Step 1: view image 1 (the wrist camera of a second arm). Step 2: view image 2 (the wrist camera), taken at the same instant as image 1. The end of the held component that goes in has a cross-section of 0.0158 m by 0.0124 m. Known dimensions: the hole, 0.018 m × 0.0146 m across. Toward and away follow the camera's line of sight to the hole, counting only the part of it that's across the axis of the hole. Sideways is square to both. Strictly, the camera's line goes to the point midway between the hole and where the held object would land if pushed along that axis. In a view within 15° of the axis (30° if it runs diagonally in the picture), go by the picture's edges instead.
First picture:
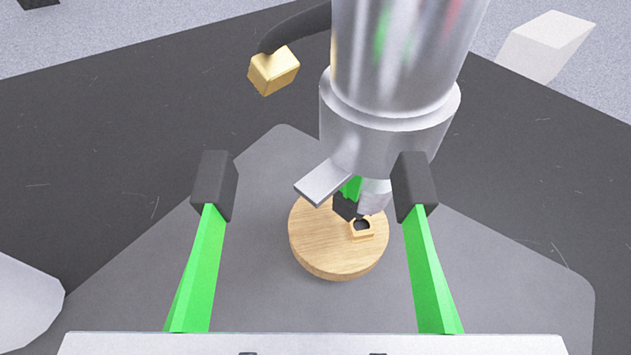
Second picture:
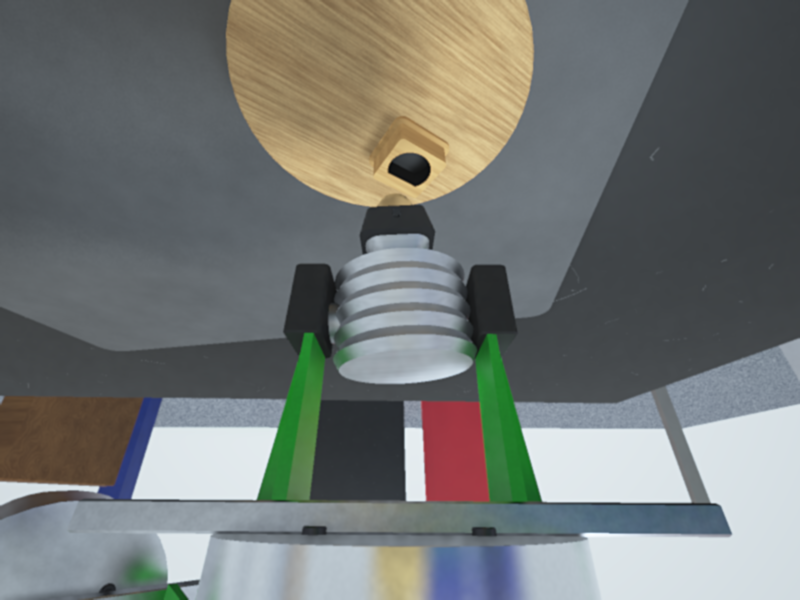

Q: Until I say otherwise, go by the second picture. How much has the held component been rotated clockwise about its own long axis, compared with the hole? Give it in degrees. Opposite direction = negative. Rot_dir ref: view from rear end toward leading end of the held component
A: -33
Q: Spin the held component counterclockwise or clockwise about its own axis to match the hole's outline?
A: Clockwise
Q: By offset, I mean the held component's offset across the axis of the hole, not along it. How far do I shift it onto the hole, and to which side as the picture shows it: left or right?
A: 6.1 mm to the right
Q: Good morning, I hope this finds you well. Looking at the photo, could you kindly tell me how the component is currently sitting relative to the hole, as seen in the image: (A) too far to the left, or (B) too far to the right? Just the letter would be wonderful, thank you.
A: A
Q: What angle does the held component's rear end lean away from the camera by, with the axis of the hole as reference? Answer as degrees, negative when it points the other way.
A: +4
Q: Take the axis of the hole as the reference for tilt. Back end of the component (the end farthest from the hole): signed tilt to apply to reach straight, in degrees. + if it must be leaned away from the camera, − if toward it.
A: -4°
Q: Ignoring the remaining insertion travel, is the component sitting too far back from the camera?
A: No.
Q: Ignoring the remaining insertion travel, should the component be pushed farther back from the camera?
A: Yes.
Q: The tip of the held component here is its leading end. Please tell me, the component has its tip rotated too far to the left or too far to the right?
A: Too far to the left.
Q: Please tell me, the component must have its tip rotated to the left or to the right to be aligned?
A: To the right.
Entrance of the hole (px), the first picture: (361, 225)
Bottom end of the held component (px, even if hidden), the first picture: (356, 213)
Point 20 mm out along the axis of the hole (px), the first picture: (364, 215)
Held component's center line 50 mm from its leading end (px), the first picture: (370, 182)
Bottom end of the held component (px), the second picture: (394, 203)
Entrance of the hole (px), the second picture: (409, 171)
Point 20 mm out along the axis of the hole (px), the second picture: (410, 207)
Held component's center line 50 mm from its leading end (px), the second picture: (403, 332)
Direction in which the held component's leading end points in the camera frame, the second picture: [-0.06, -0.90, 0.43]
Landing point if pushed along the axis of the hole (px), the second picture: (393, 159)
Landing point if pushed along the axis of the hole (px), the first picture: (353, 225)
